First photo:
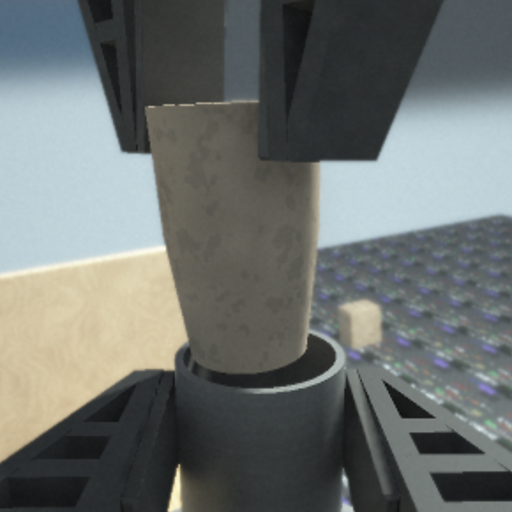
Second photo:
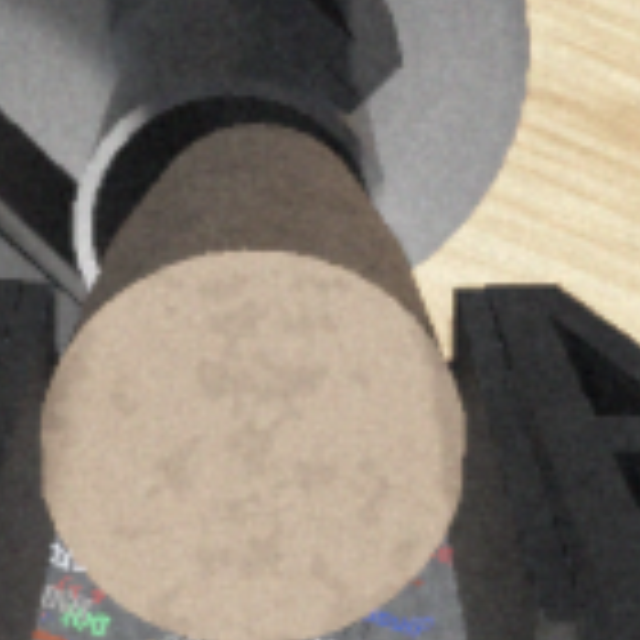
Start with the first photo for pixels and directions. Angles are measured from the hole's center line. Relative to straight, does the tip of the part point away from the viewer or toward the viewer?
away

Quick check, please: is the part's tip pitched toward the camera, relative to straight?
No

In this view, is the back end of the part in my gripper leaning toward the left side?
Yes

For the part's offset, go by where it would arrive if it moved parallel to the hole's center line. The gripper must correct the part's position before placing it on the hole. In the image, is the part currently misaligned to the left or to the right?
To the left

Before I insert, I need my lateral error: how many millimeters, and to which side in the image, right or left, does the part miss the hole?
2 mm, left

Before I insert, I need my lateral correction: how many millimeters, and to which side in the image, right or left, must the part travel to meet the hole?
2 mm, right

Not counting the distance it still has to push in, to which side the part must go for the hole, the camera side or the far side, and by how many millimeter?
To the camera side, 1 mm.
